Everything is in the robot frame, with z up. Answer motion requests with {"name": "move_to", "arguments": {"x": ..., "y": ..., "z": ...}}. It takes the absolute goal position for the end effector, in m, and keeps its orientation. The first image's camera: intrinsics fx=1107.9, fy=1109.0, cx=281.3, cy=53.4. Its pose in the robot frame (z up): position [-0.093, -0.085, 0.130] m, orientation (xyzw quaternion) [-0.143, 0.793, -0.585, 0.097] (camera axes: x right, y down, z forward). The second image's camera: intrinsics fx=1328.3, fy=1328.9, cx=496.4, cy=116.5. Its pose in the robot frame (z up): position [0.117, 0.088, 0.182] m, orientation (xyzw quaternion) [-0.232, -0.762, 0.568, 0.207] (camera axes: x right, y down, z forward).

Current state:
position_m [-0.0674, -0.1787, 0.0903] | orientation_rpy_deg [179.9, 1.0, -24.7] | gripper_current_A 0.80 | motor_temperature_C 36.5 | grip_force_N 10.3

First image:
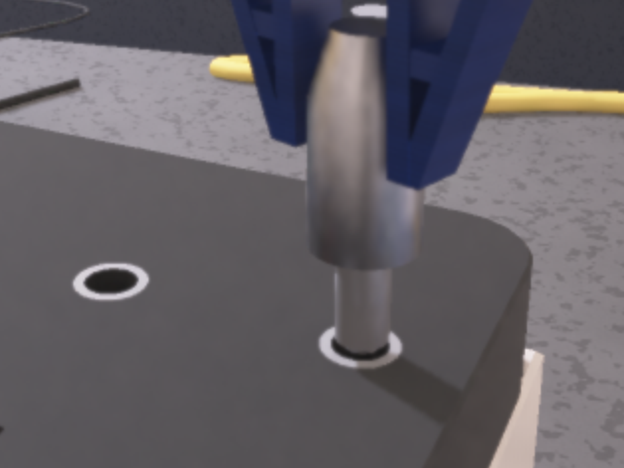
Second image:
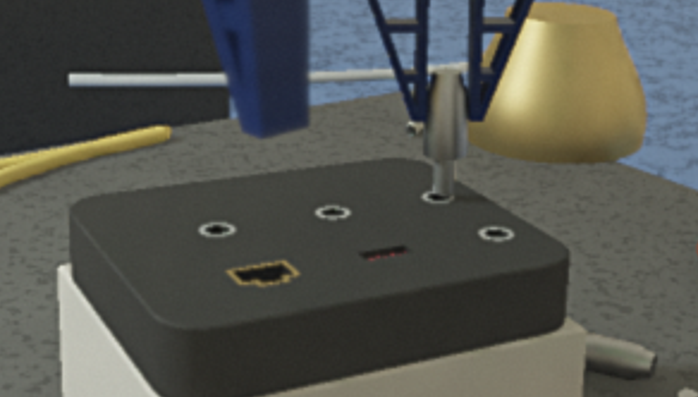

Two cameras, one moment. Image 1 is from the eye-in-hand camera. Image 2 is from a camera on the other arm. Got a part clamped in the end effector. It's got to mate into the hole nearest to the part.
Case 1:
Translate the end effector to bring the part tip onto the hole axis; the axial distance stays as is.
{"name": "move_to", "arguments": {"x": -0.0668, "y": -0.1803, "z": 0.0903}}
